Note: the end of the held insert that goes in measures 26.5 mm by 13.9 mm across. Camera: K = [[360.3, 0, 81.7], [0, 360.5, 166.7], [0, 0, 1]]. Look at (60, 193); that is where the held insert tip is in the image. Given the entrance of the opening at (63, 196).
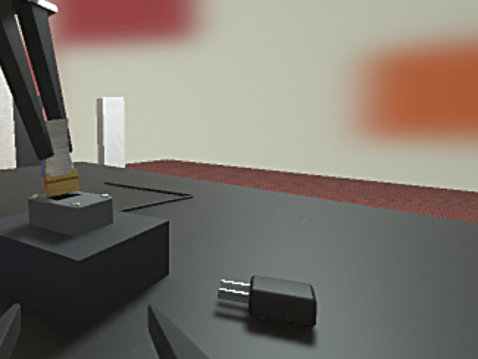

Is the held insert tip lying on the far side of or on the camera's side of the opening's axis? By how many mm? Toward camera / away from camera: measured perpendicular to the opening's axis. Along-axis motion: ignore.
Hard to tell from this view: probably between 9.0 mm to the camera's side and 14.0 mm to the far side. I'd look again from closer, or from another side.
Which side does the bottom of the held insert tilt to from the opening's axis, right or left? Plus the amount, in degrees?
right, 5°
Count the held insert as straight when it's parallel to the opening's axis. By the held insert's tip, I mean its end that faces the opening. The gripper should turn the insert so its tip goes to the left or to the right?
So the tip goes to the left.
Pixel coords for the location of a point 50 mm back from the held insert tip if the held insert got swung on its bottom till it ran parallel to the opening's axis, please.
(58, 128)
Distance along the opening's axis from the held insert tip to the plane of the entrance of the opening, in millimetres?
1.5 mm
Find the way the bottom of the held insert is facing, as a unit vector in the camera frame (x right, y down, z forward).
[0.12, 0.99, 0.09]
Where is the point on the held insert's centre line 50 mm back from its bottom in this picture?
(52, 129)
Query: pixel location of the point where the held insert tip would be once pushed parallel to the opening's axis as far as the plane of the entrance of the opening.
(60, 195)
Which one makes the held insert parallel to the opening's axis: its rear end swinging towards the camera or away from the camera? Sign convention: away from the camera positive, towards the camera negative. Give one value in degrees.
-3
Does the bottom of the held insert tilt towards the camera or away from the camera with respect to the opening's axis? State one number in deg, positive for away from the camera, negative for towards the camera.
-3
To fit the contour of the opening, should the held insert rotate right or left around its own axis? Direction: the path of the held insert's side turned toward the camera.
right
